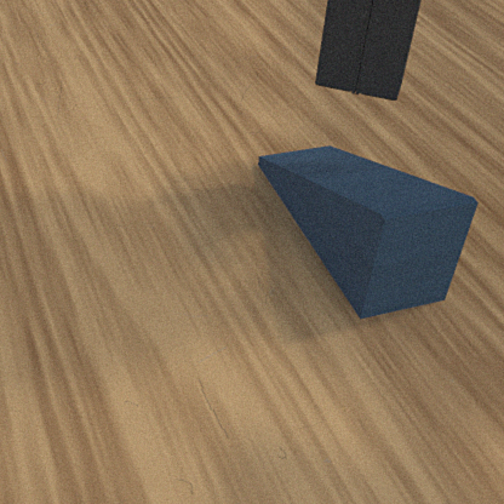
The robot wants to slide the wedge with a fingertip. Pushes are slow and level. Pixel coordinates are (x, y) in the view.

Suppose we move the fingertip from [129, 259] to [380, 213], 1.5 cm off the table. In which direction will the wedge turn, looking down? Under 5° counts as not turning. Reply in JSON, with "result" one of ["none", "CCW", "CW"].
{"result": "CCW"}
